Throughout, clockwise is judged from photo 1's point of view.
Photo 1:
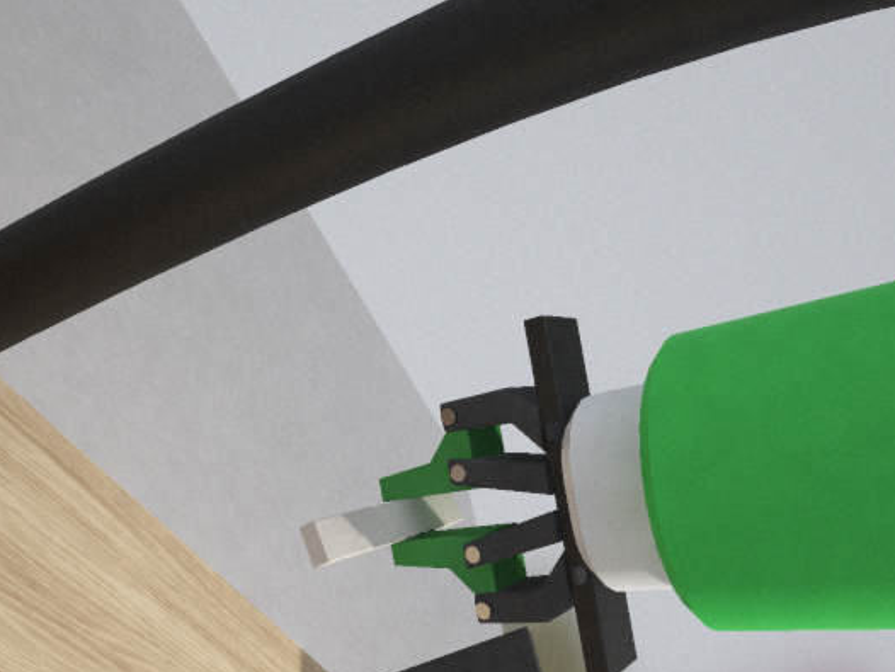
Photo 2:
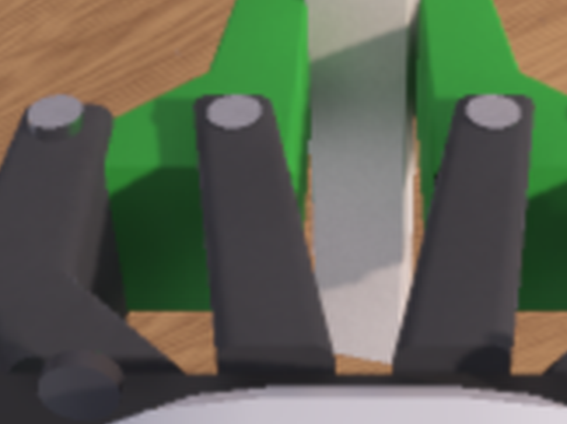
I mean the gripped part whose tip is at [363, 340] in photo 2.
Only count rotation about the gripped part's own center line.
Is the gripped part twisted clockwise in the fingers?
no

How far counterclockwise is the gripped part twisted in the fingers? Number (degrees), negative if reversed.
14

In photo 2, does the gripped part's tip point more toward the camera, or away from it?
away
